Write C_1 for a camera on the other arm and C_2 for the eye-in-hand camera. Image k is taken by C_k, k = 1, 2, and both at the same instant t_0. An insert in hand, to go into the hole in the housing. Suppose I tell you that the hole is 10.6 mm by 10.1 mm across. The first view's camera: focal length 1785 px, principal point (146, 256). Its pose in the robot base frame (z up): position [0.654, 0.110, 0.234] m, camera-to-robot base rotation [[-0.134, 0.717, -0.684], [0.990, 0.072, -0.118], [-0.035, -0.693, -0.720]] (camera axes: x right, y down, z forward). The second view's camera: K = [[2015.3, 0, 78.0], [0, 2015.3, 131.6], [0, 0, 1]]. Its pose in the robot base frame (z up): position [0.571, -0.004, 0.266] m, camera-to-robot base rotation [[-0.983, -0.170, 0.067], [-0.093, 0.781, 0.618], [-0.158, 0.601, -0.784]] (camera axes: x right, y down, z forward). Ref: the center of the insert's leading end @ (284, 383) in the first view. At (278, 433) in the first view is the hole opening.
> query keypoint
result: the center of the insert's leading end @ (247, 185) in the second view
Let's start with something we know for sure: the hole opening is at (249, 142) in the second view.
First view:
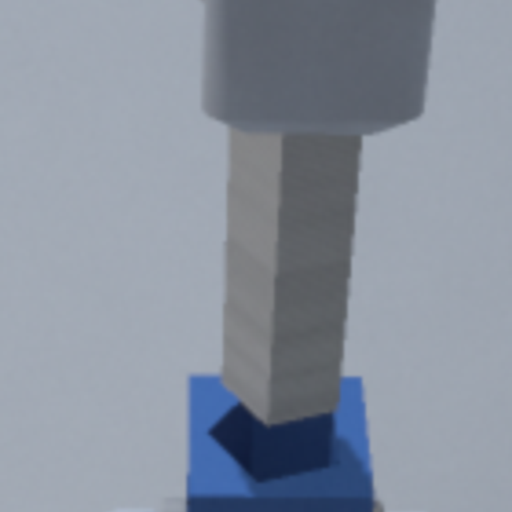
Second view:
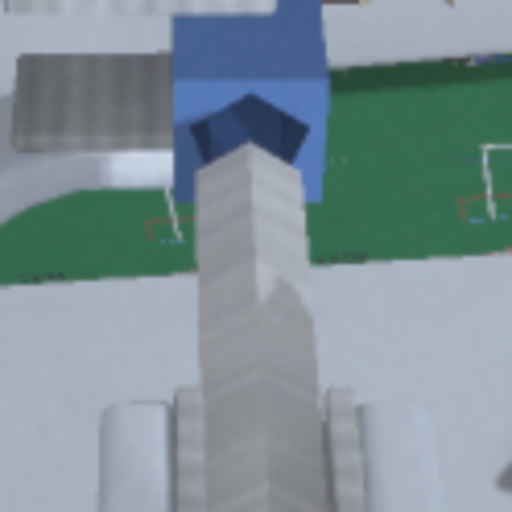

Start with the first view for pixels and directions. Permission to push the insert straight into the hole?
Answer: Yes. It's lined up and straight, so slide it straight in.
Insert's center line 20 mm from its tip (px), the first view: (297, 168)
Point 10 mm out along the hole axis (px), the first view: (284, 336)
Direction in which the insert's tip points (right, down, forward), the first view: [0.00, 0.78, 0.63]
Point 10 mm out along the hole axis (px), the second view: (253, 217)
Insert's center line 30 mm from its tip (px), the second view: (261, 446)
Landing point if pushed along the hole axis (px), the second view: (245, 144)
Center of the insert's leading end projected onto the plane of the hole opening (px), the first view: (281, 436)
